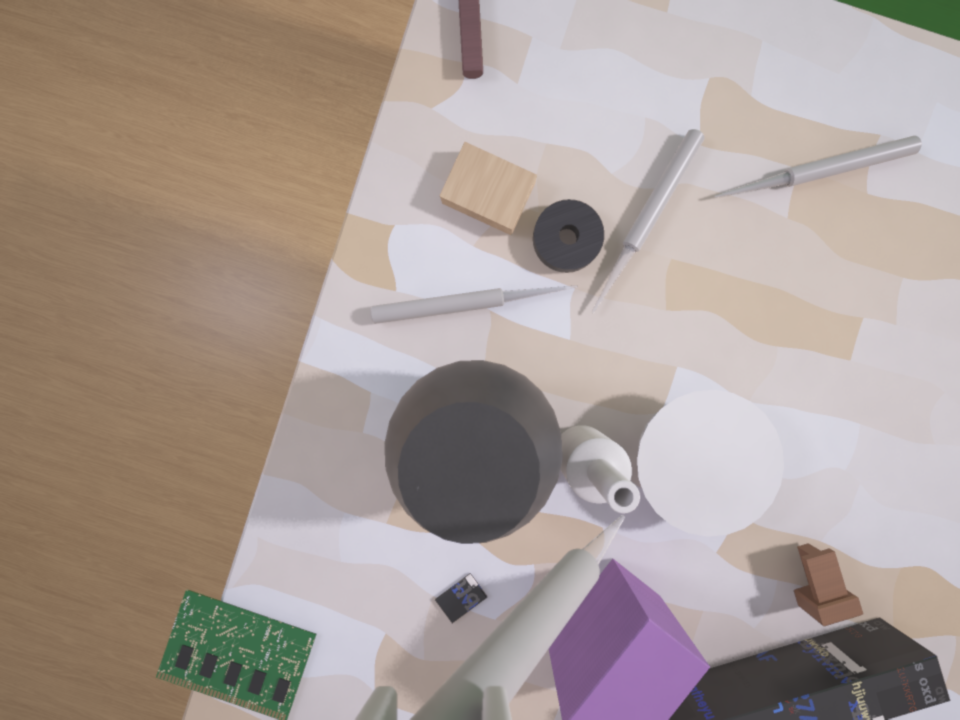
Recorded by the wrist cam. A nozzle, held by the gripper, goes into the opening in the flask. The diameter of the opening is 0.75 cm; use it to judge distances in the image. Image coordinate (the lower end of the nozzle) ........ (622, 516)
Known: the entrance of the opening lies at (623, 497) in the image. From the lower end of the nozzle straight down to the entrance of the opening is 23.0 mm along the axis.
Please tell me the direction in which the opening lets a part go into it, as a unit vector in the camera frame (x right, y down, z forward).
[0.00, 0.00, 1.00]
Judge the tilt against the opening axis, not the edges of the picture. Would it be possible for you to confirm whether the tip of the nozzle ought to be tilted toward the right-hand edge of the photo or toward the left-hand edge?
It ought to be tilted toward the left-hand edge.
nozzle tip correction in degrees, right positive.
-29
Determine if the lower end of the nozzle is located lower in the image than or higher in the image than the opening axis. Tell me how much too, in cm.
Lower, 0.02 cm
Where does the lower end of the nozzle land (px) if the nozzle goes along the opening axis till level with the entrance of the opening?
(607, 497)
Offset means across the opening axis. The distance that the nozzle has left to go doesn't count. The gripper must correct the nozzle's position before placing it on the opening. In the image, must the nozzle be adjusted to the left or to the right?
To the right
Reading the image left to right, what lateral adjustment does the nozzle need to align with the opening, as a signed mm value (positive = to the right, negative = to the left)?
+6.2 mm
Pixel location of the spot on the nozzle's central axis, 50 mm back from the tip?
(569, 581)
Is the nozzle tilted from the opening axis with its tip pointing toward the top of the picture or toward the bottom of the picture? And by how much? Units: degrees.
Up, 3°
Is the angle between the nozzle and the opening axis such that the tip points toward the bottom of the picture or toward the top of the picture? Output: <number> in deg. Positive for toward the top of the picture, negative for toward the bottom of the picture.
3
